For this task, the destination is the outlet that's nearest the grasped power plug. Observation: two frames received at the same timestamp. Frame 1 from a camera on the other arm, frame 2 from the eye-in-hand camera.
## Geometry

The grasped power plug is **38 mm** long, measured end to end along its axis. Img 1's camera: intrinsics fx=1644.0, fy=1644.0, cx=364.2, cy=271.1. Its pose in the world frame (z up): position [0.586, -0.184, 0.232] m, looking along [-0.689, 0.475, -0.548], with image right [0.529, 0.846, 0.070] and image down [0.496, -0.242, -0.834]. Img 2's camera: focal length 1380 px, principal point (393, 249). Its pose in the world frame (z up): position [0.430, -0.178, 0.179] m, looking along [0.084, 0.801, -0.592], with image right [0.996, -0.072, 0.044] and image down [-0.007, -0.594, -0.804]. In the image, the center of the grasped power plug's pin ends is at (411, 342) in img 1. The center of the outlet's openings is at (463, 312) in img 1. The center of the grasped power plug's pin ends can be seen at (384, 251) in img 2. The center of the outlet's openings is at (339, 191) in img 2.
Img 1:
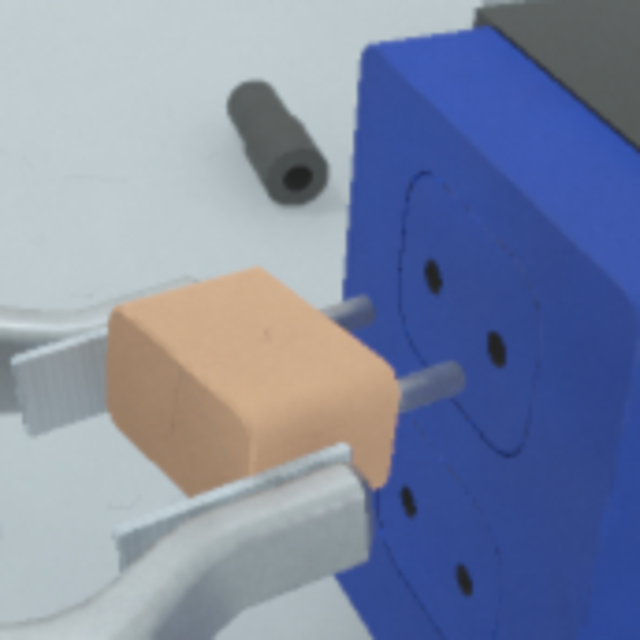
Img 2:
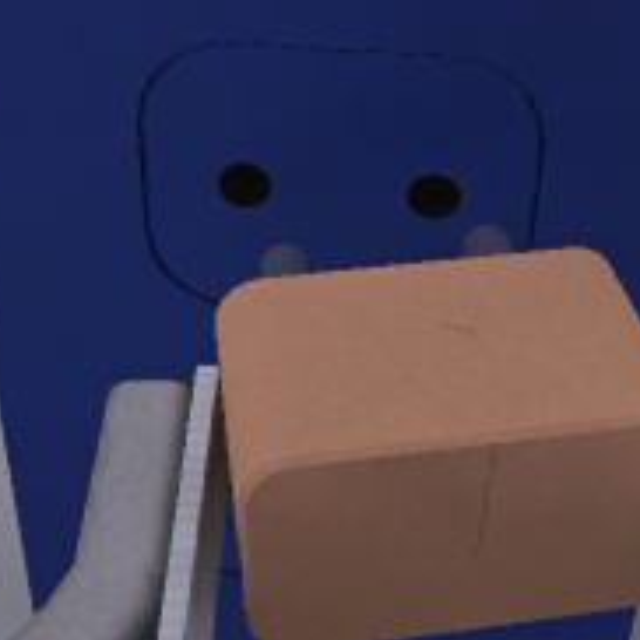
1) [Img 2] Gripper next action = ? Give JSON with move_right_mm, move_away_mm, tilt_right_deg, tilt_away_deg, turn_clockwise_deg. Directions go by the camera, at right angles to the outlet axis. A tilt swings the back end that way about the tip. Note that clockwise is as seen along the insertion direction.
{"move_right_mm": -5.0, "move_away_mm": 1.3, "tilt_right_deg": -12, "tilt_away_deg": 5, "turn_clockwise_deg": 2}
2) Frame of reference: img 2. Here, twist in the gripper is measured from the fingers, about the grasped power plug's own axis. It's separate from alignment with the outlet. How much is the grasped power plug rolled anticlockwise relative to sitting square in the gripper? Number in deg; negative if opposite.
0
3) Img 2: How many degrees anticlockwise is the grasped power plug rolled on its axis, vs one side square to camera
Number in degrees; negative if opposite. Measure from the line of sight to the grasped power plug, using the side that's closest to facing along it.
-14
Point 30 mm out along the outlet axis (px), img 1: (267, 355)
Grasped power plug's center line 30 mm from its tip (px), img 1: (228, 403)
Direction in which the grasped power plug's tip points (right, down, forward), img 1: [0.78, -0.23, 0.58]
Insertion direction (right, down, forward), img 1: [0.90, -0.18, 0.39]
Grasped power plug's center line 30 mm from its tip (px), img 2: (452, 464)
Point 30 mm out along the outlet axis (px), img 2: (311, 393)
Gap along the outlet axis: 10.9 mm
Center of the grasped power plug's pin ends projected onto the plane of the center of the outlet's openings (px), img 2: (390, 186)
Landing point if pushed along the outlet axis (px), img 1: (481, 326)
